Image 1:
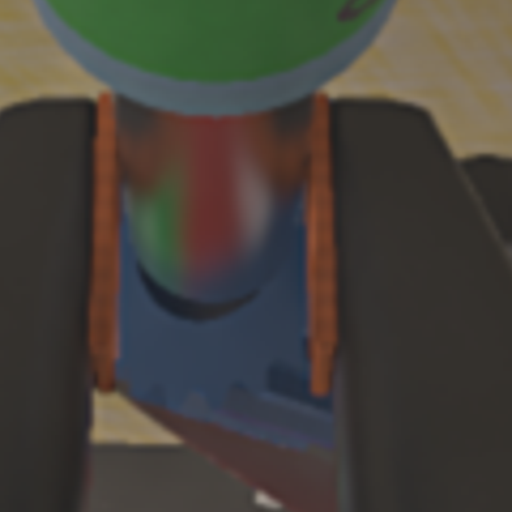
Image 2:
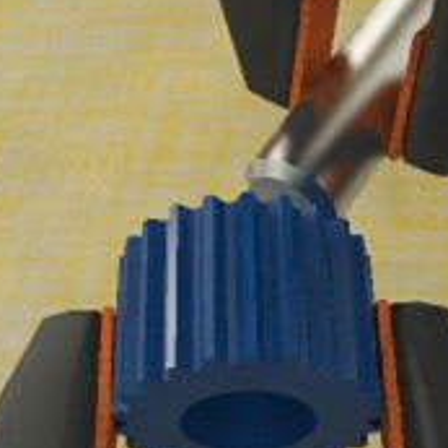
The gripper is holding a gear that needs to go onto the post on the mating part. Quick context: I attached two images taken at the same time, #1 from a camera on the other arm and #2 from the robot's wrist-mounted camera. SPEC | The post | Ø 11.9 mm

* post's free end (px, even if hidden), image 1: (212, 225)
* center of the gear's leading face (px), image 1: (209, 231)
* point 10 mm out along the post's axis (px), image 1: (212, 263)
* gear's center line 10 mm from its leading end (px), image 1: (278, 262)
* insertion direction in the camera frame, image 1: [0.00, -0.40, -0.92]
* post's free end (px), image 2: (284, 207)
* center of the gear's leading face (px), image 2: (244, 268)
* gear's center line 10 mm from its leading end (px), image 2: (246, 349)
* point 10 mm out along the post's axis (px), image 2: (235, 273)
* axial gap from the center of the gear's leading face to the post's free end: 7.9 mm
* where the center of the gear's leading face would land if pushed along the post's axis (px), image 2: (282, 216)
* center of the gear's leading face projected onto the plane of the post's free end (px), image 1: (209, 200)
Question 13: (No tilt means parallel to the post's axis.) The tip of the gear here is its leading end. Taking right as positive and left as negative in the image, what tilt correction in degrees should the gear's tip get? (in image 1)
33°
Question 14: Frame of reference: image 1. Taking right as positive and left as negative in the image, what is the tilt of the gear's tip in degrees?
-33°
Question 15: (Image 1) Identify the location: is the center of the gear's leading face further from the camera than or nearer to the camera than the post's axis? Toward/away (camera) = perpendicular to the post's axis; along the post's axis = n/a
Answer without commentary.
further
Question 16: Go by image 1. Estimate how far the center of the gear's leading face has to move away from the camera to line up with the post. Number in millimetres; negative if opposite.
-1.9
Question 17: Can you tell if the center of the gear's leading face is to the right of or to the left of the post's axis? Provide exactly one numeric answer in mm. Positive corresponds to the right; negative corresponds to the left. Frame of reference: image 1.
-0.2
